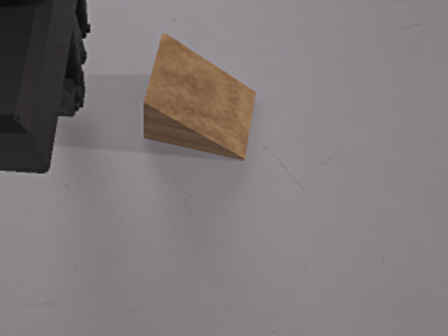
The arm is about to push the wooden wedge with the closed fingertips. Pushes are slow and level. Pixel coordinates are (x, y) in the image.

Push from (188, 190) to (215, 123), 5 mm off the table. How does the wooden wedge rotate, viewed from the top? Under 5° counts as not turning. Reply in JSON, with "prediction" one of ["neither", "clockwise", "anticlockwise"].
{"prediction": "anticlockwise"}
